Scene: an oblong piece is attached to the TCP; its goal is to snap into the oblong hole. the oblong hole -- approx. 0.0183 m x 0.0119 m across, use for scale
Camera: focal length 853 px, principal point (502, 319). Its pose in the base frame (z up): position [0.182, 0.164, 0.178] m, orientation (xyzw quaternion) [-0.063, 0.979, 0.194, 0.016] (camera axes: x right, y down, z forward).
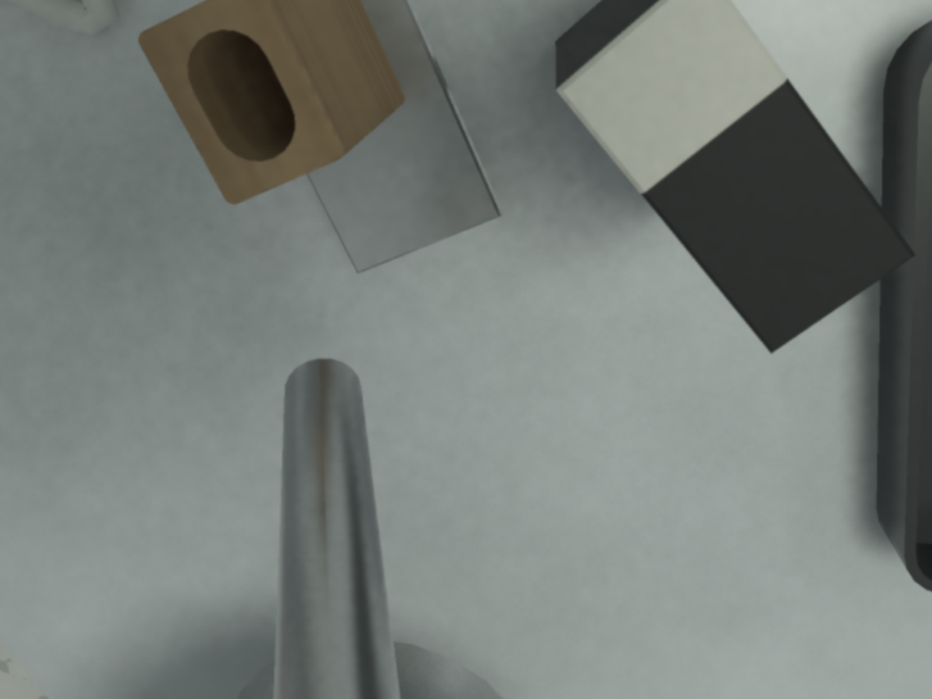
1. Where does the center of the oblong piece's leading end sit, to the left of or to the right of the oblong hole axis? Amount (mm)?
10 mm right
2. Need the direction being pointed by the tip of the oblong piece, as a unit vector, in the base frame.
[0.27, -0.03, -0.96]
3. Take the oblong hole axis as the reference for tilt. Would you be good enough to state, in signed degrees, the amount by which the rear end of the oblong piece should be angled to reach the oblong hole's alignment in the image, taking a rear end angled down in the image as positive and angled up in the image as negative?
-3.5°
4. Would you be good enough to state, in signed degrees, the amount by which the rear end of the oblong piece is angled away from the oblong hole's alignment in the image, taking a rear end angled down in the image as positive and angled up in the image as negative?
+3.5°
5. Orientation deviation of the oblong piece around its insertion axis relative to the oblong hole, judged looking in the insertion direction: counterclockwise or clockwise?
clockwise
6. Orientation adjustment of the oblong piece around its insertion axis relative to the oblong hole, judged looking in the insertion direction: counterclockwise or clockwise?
counterclockwise
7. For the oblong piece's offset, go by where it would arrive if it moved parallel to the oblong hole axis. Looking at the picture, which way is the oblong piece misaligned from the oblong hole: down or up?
Down
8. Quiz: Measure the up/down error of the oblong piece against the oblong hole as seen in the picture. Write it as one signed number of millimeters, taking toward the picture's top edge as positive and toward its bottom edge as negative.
-45 mm
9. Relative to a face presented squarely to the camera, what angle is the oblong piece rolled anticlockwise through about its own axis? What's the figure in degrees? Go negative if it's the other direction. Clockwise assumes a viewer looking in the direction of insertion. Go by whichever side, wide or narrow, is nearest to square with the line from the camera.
3.2
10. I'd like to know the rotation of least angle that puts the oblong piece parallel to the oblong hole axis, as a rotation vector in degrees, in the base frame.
[2, 16, 0]
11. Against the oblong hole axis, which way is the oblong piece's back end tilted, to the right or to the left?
Right
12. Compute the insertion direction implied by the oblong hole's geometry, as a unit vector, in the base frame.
[0.00, 0.00, -1.00]
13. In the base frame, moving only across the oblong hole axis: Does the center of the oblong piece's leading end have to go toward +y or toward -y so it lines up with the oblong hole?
-y
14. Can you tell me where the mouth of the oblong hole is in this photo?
(241, 97)
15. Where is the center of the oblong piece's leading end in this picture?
(325, 410)
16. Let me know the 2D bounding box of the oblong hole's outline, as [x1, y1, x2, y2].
[187, 30, 294, 161]
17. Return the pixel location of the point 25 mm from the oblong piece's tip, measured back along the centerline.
(330, 515)
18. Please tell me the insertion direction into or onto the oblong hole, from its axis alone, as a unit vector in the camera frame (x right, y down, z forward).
[0.06, -0.38, 0.92]
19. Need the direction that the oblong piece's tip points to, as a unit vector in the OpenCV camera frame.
[-0.21, -0.42, 0.88]
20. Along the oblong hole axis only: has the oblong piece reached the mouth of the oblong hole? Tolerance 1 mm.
No
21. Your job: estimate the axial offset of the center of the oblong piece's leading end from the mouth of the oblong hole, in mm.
7
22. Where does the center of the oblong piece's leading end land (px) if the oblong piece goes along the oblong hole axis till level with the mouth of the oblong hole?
(337, 387)
